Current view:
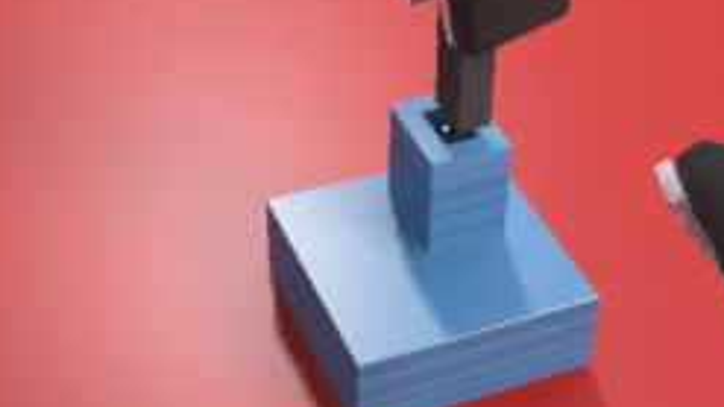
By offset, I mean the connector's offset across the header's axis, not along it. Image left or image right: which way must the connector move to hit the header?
Image left
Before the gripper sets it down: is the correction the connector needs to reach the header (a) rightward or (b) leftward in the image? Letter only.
b
